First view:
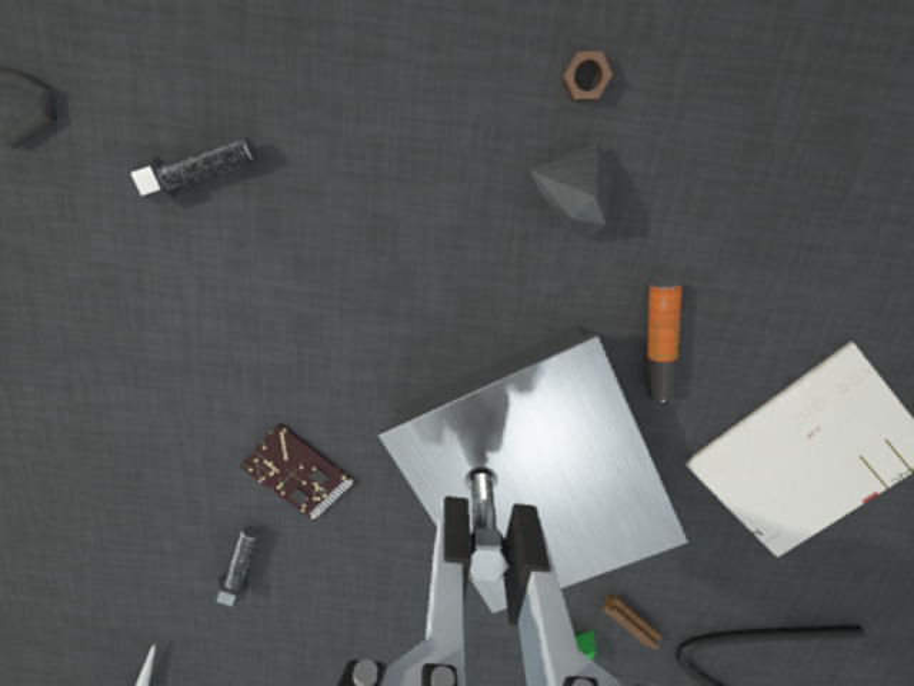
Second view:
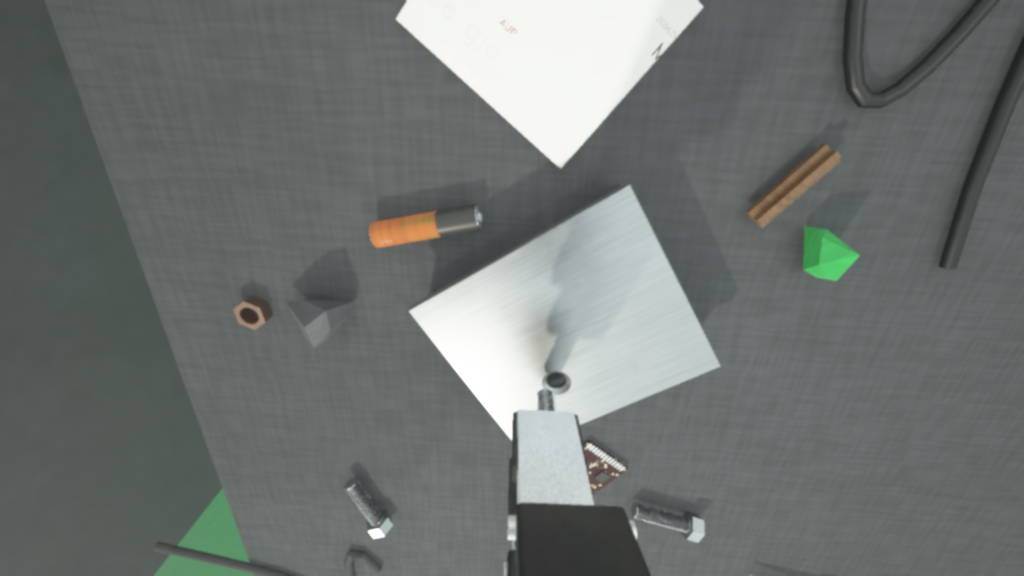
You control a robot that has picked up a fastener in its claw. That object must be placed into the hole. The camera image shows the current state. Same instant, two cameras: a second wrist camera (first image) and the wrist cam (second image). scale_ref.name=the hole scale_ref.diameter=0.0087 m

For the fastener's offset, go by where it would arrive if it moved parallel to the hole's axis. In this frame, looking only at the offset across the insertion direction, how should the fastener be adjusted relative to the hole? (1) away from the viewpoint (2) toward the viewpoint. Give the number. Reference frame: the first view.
1
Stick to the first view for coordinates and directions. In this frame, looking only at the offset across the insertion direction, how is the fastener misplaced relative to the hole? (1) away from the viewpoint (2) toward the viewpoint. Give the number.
2
